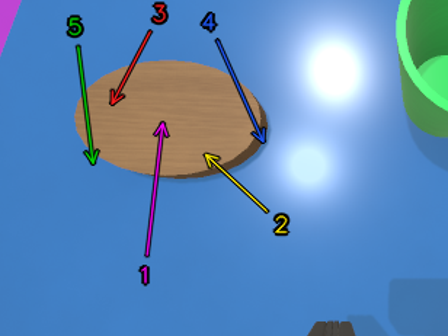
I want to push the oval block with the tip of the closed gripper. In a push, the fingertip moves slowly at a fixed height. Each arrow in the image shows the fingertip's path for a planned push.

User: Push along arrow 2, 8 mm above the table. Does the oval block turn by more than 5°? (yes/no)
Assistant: no
